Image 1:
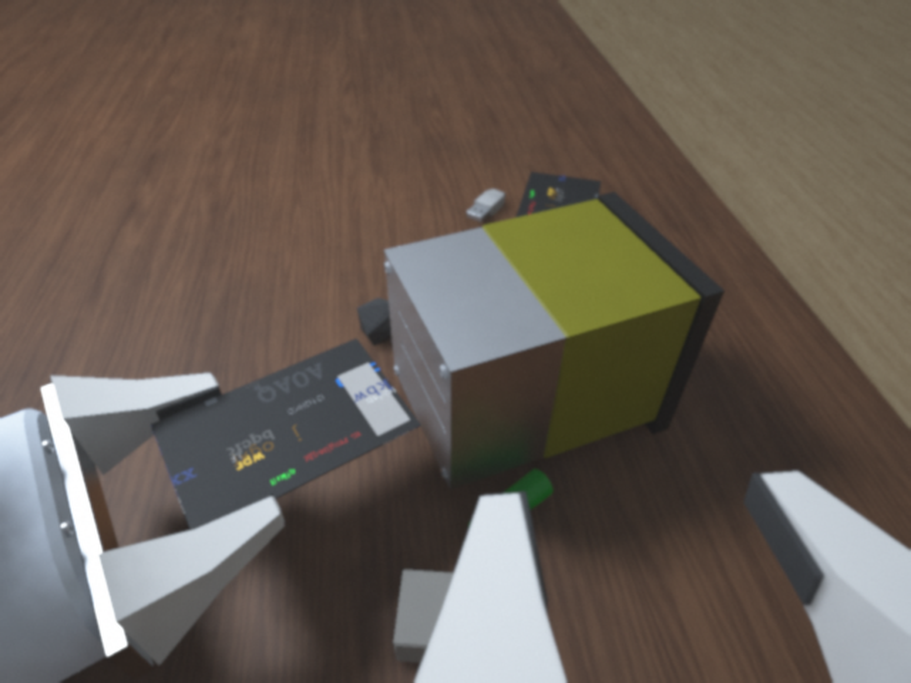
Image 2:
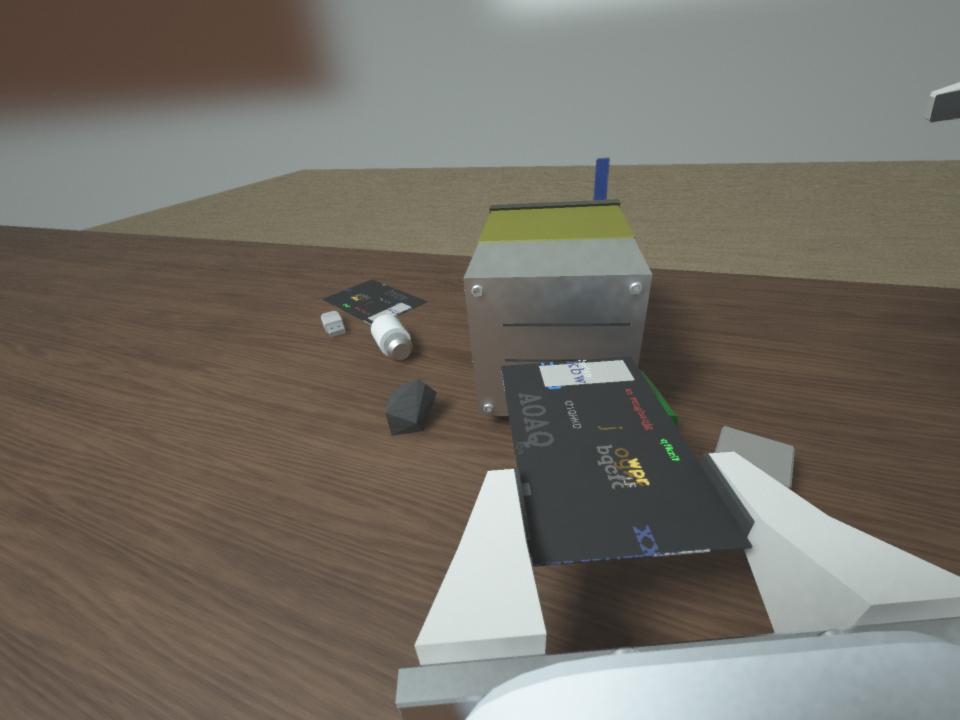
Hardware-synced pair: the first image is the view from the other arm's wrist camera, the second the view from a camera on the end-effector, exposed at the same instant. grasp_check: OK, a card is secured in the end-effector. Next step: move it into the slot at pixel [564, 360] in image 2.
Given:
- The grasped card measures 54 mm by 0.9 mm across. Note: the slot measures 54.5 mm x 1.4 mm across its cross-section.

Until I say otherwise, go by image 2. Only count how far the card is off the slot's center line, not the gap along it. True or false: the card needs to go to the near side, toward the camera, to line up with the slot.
False
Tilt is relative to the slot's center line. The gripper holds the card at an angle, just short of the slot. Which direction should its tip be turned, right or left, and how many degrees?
Right, 11 degrees
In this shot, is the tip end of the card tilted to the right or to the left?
It's tilted to the left.
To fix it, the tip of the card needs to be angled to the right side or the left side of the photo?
It needs to be angled to the right side.
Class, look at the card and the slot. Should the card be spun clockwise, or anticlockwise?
anticlockwise
